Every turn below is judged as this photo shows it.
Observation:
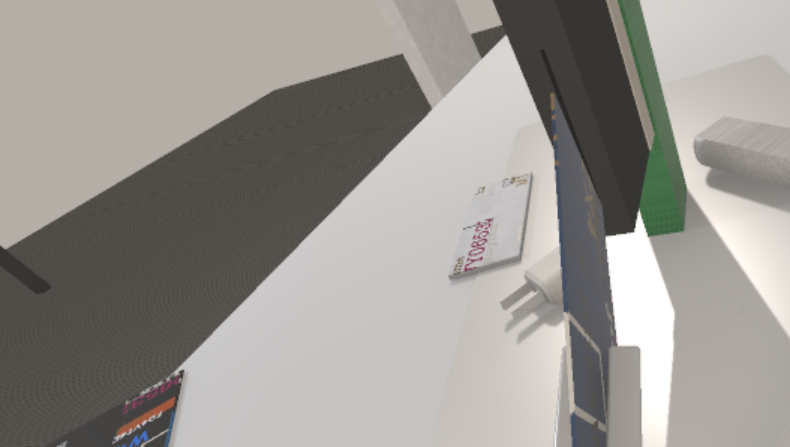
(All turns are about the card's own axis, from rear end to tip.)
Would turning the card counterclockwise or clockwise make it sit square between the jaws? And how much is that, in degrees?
11° clockwise
